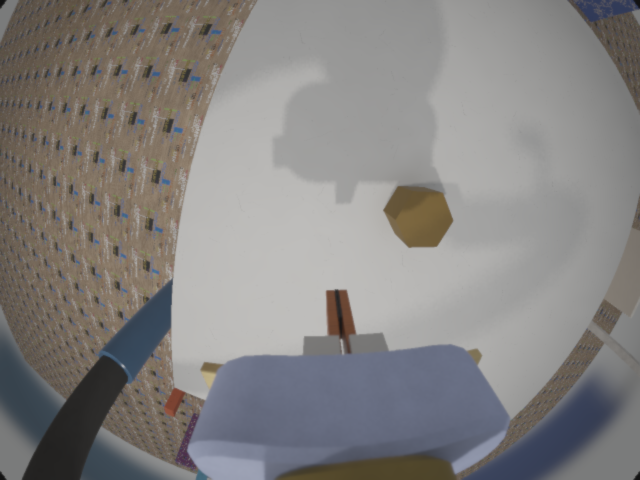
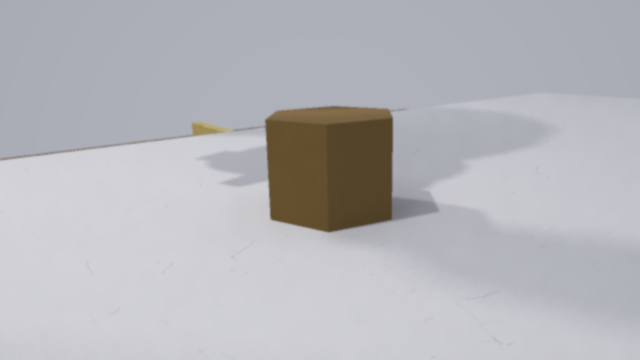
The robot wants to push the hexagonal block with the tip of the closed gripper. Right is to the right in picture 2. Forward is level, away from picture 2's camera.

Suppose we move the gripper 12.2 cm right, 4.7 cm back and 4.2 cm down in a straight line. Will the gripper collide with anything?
No.
